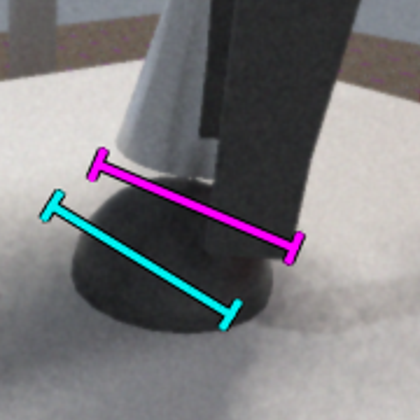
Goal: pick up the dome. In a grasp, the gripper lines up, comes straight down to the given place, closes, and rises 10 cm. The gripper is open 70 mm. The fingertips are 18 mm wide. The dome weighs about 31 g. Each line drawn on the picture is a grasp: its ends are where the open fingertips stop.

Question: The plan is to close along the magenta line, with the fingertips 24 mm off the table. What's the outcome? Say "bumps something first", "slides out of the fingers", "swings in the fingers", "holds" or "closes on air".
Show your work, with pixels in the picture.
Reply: Open fingertips: [97, 164] and [294, 248]
Way in: clear.
The fingers overlap it by 5 mm from their tips.
They meet a corner or a slope.
That's too steep for friction to hold.
Answer: slides out of the fingers
